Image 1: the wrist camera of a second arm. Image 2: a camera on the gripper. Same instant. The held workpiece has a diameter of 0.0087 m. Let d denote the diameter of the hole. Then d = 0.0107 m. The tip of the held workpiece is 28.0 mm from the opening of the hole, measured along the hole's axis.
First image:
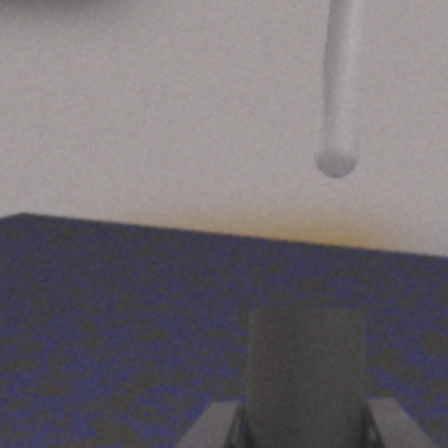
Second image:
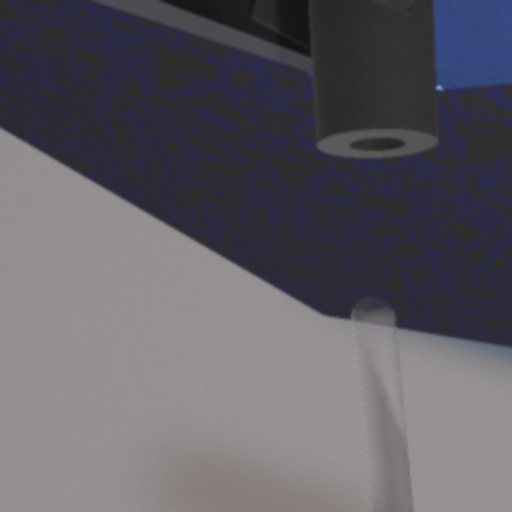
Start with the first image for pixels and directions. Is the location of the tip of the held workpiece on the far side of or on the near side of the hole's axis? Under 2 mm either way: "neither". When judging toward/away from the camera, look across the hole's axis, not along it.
neither
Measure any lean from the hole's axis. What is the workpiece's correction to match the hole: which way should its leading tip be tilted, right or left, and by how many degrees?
Right, 4 degrees
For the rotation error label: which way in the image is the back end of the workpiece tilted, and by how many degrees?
Right, 4°
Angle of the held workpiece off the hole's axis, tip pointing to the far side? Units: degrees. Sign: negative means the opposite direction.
-6
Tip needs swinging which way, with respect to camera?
Away from the camera.
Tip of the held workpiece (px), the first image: (334, 175)
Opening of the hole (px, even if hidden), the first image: (307, 312)
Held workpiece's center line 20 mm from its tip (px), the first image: (342, 86)
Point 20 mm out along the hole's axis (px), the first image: (311, 214)
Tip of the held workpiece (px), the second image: (371, 297)
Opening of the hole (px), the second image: (377, 144)
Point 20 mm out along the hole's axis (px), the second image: (382, 254)
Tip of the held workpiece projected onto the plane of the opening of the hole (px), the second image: (364, 149)
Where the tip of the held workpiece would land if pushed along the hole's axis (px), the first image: (330, 313)
